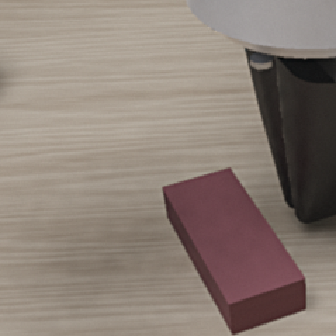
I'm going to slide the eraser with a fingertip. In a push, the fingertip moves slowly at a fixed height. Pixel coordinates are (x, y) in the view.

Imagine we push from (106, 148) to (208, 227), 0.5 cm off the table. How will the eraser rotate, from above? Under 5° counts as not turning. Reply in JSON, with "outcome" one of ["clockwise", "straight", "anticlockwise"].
{"outcome": "straight"}
